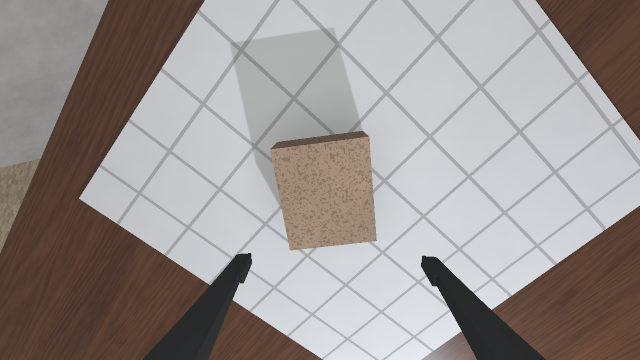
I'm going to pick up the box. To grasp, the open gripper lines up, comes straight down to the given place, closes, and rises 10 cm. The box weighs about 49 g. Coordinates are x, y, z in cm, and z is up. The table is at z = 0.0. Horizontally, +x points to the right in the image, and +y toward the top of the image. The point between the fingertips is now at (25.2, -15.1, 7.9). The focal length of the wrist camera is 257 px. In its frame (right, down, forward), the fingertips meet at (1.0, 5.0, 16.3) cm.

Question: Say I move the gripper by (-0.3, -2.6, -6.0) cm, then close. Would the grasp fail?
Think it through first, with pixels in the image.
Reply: Open fingertips: (268, 242) and (388, 243)
Their height above the table: 1.8 cm
Way in: clear.
The fingers overlap it by 1.3 cm from their tips.
They meet a corner or a slope.
That's too steep for friction to hold.
Answer: Yes
